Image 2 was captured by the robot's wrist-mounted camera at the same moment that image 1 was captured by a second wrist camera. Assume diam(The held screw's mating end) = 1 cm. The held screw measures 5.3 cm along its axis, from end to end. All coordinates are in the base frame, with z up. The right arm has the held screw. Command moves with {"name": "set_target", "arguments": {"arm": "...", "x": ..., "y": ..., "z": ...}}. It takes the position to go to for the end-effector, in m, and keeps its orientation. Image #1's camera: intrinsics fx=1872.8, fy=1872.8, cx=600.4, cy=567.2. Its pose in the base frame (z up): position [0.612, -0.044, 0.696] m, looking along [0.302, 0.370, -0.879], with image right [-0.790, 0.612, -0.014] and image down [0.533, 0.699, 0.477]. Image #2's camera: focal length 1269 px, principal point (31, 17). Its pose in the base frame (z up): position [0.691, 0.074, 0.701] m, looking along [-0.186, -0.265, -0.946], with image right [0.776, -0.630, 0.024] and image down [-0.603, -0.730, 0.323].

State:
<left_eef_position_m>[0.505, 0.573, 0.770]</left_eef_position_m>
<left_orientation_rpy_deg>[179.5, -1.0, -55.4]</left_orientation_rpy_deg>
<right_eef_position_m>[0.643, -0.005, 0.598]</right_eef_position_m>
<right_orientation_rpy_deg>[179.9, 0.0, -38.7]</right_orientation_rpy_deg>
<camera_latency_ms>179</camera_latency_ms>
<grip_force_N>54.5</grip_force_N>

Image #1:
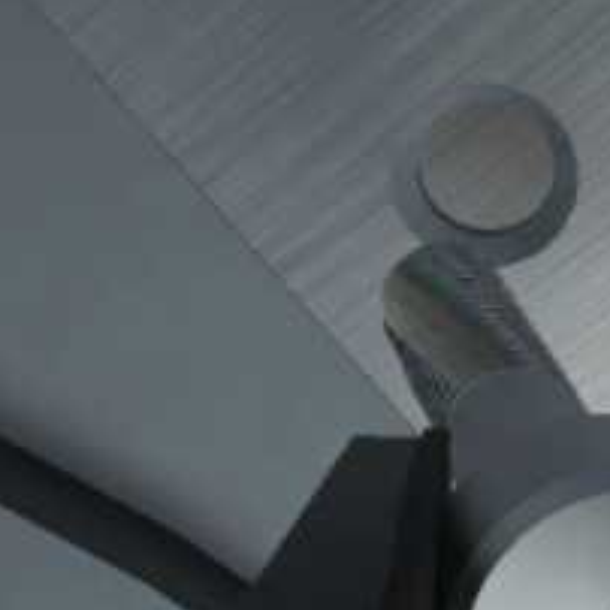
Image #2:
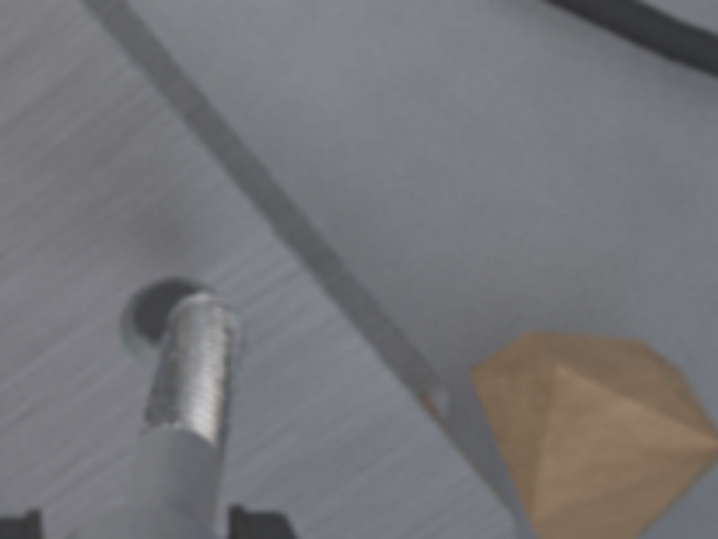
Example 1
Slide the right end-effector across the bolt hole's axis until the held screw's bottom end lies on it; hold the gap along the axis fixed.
{"name": "set_target", "arguments": {"arm": "right", "x": 0.637, "y": -0.009, "z": 0.598}}
